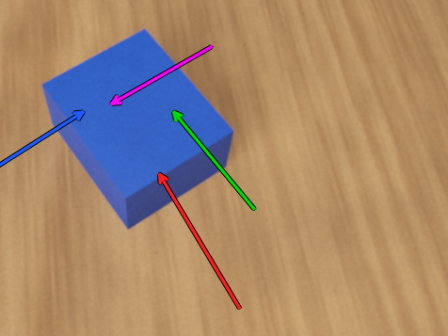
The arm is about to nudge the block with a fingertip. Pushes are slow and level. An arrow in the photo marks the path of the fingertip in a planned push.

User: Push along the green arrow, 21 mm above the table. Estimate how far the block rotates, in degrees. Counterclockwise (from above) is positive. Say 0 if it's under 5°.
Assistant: 19
